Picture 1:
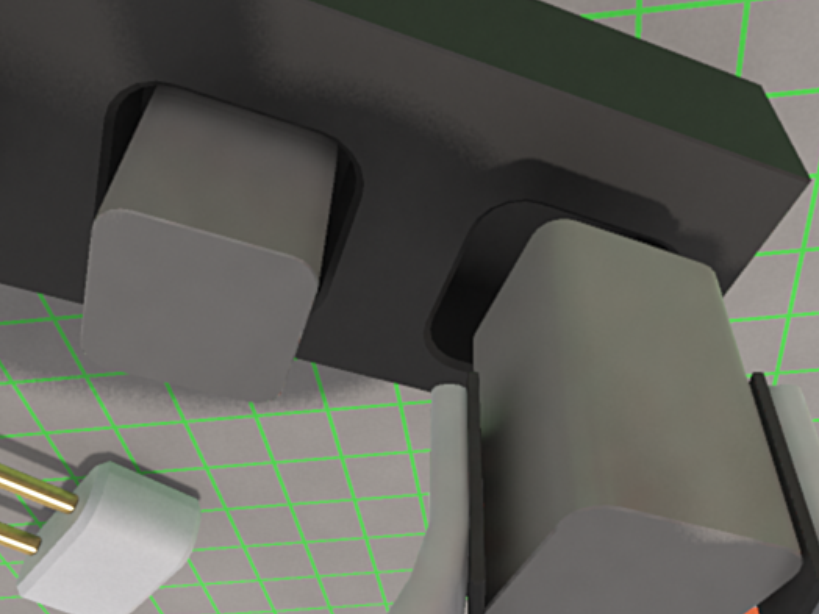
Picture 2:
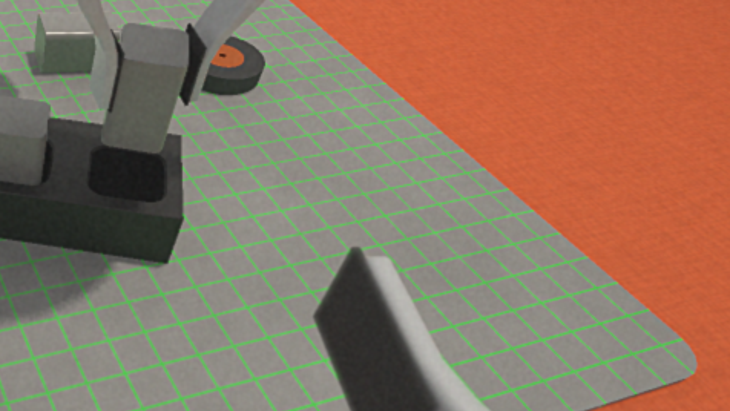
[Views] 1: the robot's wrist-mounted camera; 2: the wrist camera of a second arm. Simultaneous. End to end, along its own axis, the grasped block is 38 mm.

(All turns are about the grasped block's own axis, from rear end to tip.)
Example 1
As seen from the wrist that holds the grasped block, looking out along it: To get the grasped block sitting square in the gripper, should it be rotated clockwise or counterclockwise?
Counterclockwise

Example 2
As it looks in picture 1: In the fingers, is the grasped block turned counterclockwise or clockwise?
Clockwise

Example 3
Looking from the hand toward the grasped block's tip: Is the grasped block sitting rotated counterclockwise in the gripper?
No

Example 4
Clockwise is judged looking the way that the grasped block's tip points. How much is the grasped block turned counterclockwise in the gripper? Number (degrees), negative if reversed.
-22
